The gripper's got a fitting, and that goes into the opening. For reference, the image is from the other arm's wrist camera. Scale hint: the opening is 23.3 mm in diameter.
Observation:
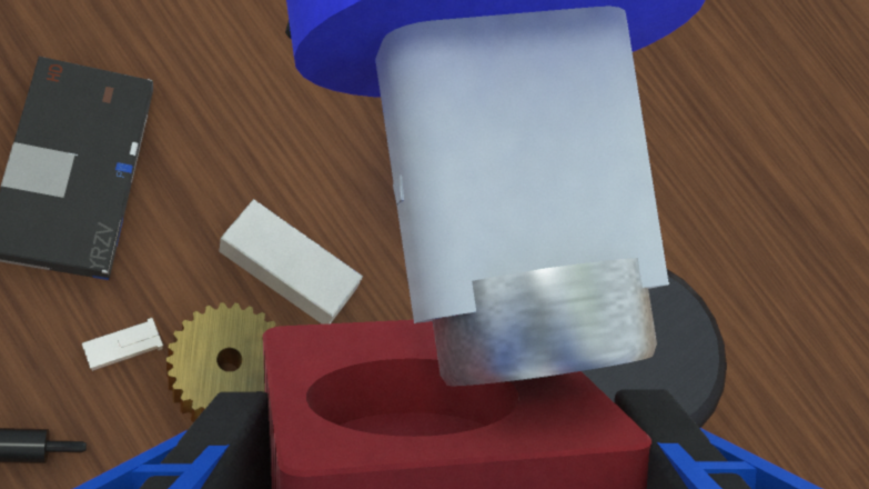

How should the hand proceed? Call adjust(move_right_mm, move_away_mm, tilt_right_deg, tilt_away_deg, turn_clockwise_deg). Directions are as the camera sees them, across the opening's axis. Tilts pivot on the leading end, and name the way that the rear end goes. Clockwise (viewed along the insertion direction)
adjust(-14.5, 2.0, 10, -18, 0)
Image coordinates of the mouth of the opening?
(412, 393)
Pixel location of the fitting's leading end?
(548, 370)
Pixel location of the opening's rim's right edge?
(519, 396)
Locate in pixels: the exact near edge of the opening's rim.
(403, 436)
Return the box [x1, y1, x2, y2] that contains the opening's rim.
[306, 358, 518, 436]
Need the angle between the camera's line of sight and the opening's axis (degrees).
69°
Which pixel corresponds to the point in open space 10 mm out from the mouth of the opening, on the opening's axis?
(413, 305)
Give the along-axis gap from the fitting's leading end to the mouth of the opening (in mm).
3.9 mm
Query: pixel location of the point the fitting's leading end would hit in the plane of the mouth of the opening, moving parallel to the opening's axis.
(547, 404)
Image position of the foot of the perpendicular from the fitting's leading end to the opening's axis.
(413, 359)
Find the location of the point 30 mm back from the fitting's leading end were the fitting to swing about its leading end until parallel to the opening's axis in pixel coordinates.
(562, 78)
